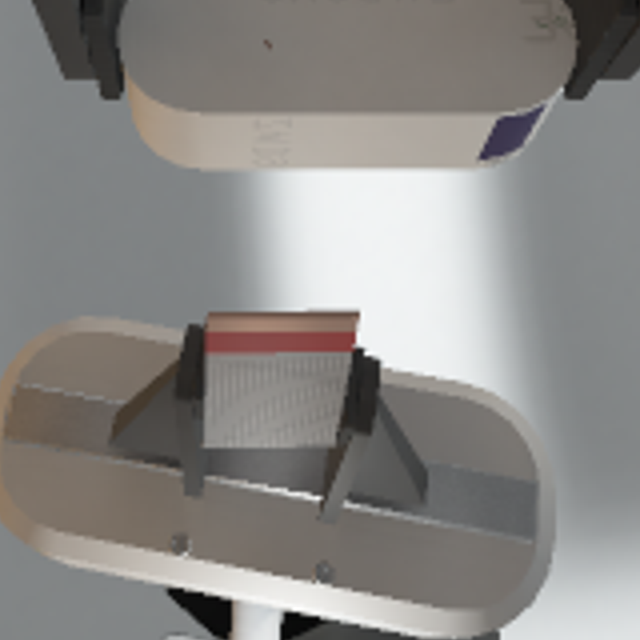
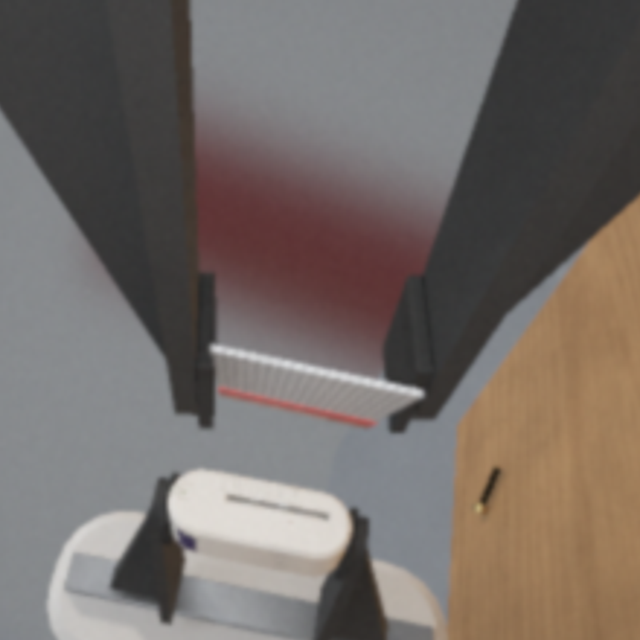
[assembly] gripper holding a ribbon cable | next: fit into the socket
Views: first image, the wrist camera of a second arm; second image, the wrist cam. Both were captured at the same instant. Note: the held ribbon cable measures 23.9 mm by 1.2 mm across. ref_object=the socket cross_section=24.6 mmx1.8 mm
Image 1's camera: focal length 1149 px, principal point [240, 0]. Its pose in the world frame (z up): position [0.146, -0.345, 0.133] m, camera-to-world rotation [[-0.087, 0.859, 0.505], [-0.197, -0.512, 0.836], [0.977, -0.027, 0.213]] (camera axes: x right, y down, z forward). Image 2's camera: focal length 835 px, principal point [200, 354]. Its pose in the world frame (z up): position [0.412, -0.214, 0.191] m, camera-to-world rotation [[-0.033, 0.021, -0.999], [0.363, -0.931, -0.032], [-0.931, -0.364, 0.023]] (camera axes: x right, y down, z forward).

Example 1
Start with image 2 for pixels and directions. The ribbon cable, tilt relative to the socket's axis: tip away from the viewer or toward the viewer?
Away

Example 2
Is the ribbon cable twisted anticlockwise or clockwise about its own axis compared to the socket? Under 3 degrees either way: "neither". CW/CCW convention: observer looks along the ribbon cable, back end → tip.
neither

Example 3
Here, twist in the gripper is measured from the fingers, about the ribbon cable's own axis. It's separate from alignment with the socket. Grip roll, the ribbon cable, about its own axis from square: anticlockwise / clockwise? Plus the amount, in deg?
12 degrees clockwise

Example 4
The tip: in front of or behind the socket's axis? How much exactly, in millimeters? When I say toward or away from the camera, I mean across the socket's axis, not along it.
8.9 mm in front

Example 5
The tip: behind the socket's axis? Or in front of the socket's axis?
In front

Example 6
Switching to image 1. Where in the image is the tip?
[283, 314]

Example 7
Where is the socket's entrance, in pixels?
[297, 82]

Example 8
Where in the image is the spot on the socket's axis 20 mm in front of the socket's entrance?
[290, 149]

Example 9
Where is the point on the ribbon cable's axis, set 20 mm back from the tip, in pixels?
[276, 382]

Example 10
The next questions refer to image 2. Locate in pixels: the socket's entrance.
[277, 506]

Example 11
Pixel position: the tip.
[293, 409]

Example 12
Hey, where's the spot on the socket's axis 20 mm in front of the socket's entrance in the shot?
[284, 474]

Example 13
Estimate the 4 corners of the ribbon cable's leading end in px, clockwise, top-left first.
[221, 389], [368, 422], [366, 429], [219, 396]

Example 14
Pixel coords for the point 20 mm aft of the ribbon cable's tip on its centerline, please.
[302, 393]

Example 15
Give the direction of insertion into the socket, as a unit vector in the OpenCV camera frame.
[0.01, 0.50, 0.86]

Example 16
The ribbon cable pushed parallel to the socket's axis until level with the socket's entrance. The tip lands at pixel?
[268, 542]

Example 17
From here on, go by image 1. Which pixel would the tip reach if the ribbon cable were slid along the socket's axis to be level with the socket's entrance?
[305, 160]

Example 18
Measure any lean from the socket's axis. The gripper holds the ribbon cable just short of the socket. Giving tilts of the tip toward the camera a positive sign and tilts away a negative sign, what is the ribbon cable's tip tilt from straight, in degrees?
-21°

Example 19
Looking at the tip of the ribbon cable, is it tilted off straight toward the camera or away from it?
Away
